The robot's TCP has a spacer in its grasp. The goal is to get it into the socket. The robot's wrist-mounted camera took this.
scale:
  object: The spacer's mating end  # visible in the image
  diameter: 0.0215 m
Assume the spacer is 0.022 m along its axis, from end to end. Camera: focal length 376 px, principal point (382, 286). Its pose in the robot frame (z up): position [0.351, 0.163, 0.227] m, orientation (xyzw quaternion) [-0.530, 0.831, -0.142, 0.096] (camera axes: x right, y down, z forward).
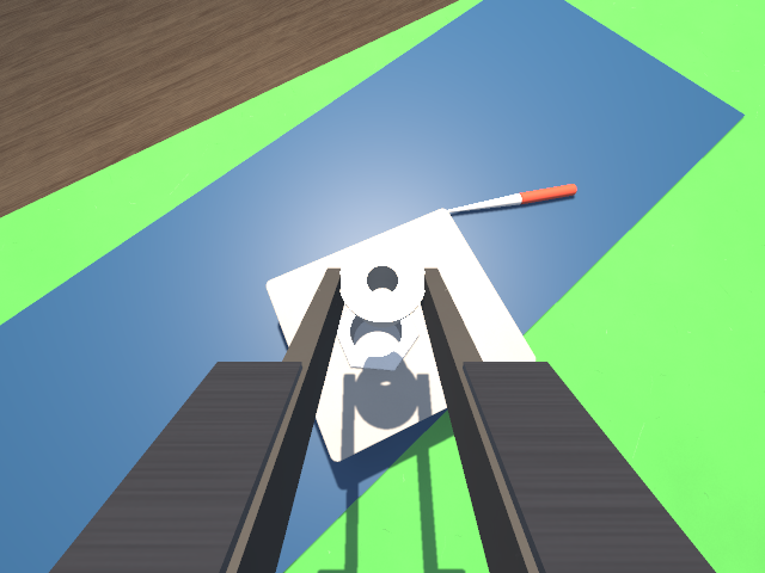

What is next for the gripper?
Shift the spacer 3.6 mm to the left. Then slide it straight in.

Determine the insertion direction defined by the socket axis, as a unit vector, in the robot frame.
[0.00, 0.00, -1.00]

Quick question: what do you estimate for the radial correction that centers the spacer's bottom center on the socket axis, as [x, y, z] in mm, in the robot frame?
[1.1, 3.5, 0.0]

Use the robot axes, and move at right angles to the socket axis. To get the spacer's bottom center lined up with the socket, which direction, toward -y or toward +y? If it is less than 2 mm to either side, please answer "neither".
+y

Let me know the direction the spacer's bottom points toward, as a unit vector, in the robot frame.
[0.00, 0.02, -1.00]
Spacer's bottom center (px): (382, 300)
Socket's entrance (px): (376, 330)
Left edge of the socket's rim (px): (350, 330)
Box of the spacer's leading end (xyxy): [354, 274, 409, 327]
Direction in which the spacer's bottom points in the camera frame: [0.00, 0.34, 0.94]
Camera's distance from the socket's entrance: 19.3 cm

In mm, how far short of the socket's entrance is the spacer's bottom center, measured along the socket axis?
Can't tell exactly from nearly end-on: about 47 to 67 mm. A look from the side would settle it.
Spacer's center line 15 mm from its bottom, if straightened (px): (381, 287)
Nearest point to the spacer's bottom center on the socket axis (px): (372, 301)
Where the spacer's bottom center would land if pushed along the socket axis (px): (383, 329)
